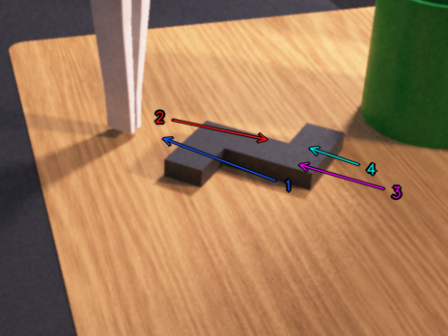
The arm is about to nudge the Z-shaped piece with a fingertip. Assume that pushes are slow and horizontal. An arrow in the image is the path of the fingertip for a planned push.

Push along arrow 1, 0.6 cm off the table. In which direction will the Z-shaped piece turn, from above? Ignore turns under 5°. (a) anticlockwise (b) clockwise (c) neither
b
